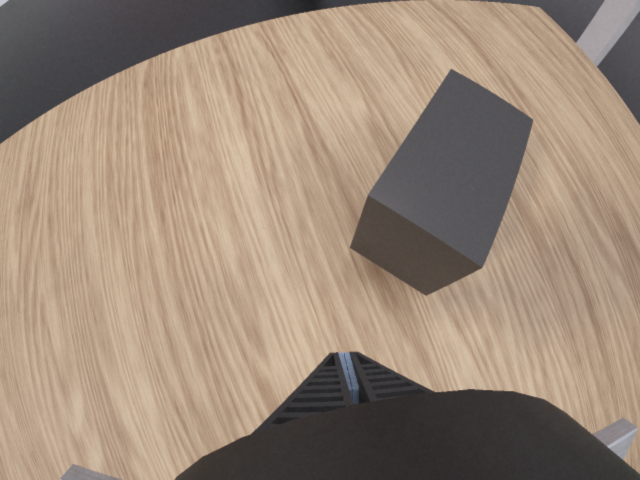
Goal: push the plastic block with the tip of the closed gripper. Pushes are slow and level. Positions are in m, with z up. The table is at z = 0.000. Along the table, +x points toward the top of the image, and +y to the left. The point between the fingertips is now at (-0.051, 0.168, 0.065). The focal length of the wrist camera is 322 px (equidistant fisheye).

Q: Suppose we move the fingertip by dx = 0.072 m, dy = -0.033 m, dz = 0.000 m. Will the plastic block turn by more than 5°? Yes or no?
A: Yes

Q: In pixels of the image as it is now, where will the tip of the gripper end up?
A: (416, 185)

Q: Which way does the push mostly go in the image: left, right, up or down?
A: up

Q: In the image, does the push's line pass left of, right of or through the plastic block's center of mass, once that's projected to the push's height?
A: Left of it

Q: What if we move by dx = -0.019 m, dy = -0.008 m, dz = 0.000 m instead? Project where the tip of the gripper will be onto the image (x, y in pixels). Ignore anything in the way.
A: (365, 415)

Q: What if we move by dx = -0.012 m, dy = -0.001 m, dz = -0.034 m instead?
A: (338, 386)

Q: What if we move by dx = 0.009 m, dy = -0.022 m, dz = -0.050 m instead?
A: (377, 341)

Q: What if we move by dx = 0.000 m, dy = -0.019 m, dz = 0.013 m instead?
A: (406, 365)
